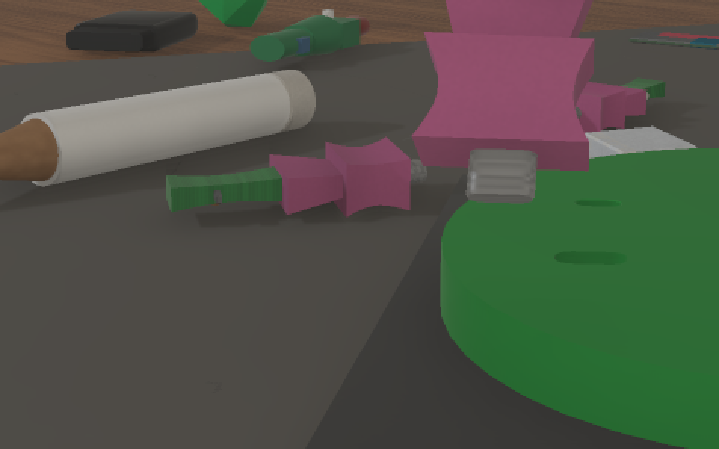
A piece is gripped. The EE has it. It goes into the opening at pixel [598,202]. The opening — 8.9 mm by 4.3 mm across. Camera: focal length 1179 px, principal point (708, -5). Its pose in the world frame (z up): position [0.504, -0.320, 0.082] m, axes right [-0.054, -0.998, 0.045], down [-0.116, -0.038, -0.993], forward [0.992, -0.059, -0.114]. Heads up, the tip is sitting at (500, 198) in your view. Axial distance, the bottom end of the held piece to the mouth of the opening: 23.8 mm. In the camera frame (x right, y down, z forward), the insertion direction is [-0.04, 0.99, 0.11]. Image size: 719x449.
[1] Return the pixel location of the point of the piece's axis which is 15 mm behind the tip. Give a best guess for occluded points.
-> (509, 88)
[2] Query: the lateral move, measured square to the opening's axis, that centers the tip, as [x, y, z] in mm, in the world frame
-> [78.7, -10.2, 0.0]
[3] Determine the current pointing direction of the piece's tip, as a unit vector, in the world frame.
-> [-0.54, -0.01, -0.84]
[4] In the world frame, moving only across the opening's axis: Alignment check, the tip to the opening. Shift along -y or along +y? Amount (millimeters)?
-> 10.2 mm -y
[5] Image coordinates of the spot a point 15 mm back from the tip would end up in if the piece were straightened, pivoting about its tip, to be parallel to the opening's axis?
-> (503, 81)
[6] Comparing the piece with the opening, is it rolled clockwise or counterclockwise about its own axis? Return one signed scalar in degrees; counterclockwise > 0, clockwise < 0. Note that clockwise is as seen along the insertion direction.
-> 2
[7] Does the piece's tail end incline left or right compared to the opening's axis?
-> right
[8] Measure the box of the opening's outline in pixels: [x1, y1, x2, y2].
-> [575, 199, 620, 206]
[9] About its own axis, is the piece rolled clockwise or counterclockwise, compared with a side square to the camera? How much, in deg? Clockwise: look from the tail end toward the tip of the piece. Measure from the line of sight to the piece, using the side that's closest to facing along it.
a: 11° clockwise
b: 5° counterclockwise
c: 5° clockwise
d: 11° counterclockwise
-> c
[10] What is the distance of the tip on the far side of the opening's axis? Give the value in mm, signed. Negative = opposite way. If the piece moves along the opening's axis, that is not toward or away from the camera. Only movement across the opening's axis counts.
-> -78.0
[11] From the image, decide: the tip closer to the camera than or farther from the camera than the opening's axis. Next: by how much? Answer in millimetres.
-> 78.0 mm closer
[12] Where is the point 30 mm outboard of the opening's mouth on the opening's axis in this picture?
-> (603, 51)
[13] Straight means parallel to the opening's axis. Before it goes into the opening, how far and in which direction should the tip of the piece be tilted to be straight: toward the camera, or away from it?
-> 33° away from the camera
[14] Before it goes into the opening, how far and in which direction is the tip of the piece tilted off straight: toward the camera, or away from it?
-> 33° toward the camera
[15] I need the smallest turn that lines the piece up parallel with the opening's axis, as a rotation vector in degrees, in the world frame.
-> [0, -33, 0]
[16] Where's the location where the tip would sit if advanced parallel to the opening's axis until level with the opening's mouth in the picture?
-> (495, 377)
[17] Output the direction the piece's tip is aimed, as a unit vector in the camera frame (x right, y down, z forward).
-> [0.00, 0.90, -0.44]
